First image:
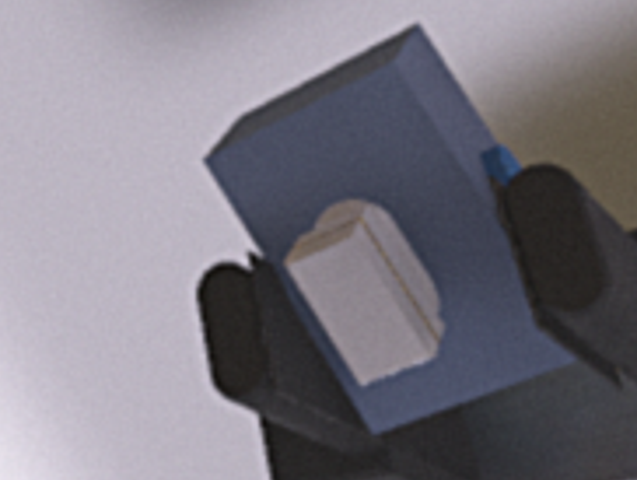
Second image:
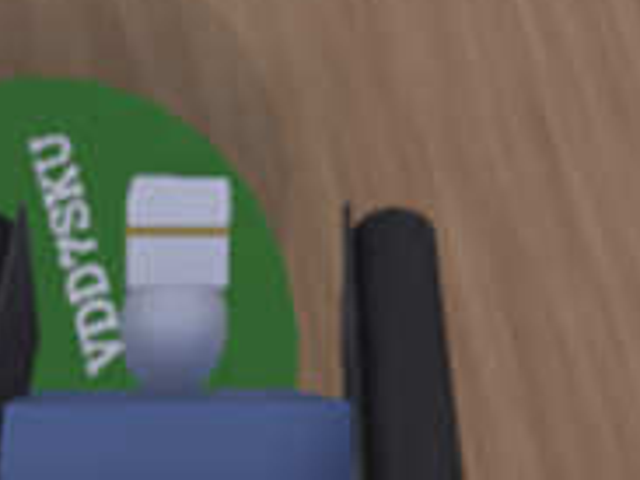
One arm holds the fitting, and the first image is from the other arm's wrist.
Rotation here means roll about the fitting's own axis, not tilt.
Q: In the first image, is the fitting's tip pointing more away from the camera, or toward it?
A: Toward
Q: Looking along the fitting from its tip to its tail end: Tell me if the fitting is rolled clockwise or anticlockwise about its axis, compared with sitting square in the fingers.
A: Anticlockwise
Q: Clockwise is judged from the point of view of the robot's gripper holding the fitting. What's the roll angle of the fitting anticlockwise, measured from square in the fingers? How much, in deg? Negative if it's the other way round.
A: -7
